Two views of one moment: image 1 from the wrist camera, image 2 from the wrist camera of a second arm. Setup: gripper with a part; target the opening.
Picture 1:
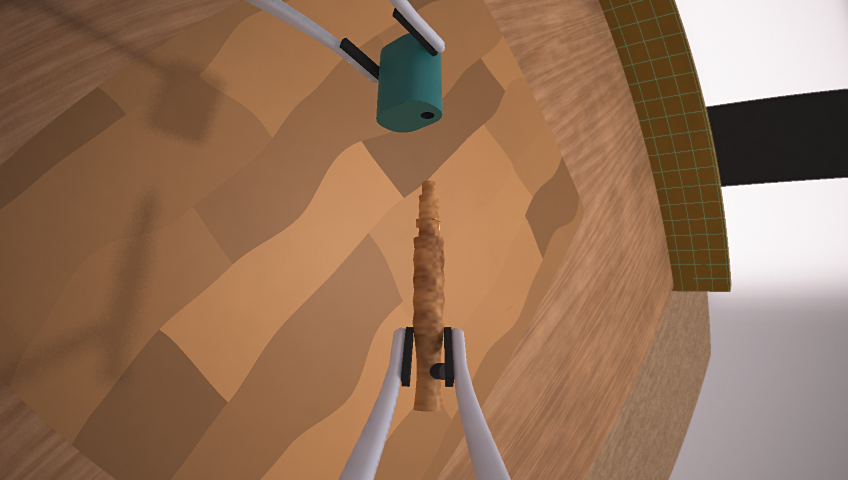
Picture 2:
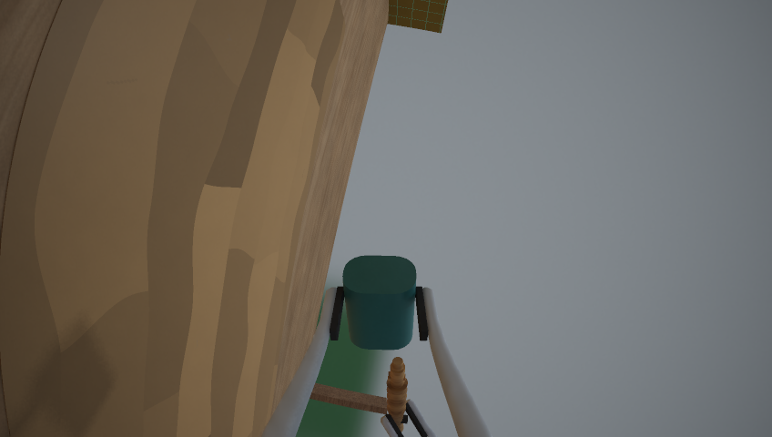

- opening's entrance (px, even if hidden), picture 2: [397, 324]
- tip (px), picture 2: [397, 360]
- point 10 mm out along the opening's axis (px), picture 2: [396, 339]
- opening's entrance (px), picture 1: [427, 115]
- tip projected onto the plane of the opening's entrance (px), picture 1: [429, 115]
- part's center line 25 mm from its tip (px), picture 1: [428, 253]
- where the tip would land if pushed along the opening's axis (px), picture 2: [398, 324]
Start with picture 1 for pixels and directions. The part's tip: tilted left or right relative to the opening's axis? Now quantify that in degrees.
0°
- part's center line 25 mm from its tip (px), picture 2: [397, 387]
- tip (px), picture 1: [429, 182]
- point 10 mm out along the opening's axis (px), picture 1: [427, 139]
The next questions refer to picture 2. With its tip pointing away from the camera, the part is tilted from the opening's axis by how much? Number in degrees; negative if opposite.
0
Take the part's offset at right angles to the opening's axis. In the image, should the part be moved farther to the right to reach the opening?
No
